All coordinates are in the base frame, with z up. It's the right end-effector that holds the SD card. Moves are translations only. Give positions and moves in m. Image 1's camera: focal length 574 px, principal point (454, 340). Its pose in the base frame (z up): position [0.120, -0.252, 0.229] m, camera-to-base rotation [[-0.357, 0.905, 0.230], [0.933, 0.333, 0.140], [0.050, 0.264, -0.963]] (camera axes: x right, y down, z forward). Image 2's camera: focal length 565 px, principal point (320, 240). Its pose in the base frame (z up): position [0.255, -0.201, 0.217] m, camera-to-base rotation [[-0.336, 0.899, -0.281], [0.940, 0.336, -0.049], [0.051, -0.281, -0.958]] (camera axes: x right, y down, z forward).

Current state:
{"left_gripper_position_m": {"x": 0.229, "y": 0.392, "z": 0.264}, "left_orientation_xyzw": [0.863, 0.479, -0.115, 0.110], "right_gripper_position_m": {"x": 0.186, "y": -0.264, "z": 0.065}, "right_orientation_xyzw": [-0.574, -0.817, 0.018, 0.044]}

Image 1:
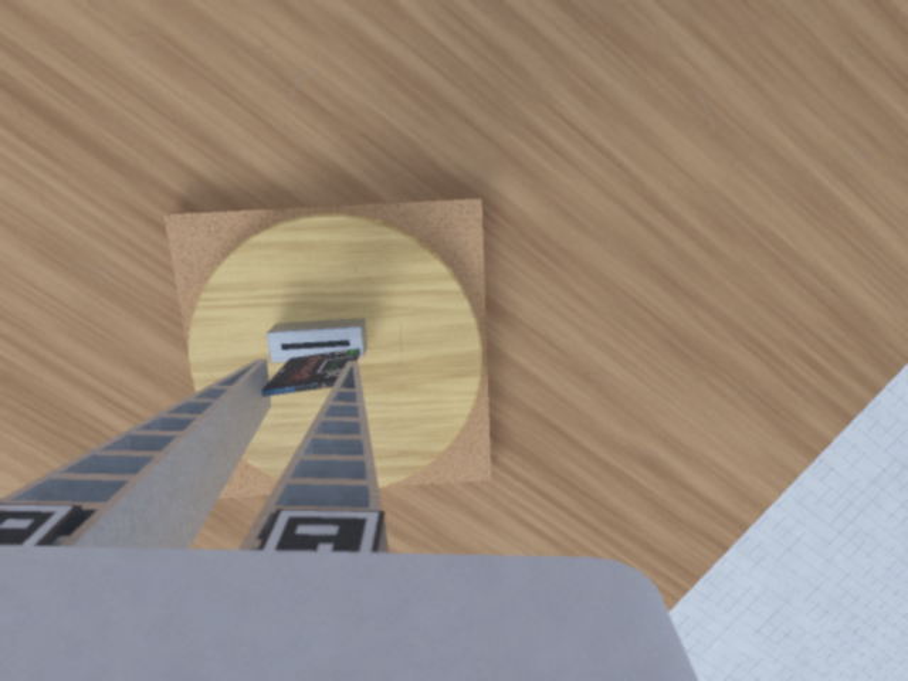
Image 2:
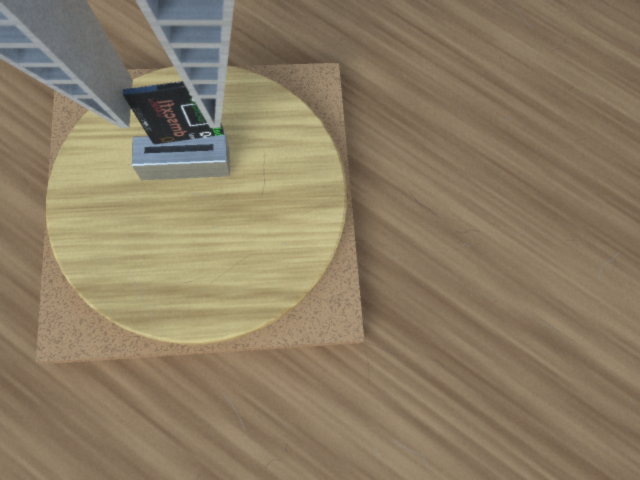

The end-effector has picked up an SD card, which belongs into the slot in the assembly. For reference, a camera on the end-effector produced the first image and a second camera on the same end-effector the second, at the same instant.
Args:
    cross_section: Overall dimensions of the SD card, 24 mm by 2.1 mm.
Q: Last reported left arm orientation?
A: [0.863, 0.479, -0.115, 0.110]
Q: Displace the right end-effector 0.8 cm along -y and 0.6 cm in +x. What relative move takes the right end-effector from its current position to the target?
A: {"x": 0.006, "y": -0.008, "z": 0.000}
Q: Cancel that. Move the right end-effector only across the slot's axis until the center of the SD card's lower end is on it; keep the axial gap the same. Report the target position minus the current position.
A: {"x": 0.001, "y": -0.005, "z": 0.000}
